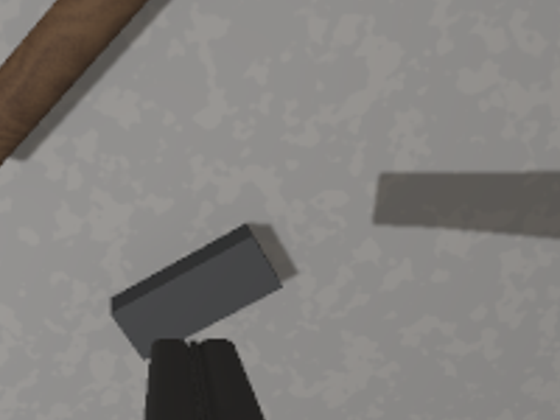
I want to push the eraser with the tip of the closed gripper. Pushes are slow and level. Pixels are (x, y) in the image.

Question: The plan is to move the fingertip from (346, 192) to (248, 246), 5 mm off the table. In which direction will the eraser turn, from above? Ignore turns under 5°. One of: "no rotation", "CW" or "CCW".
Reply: no rotation
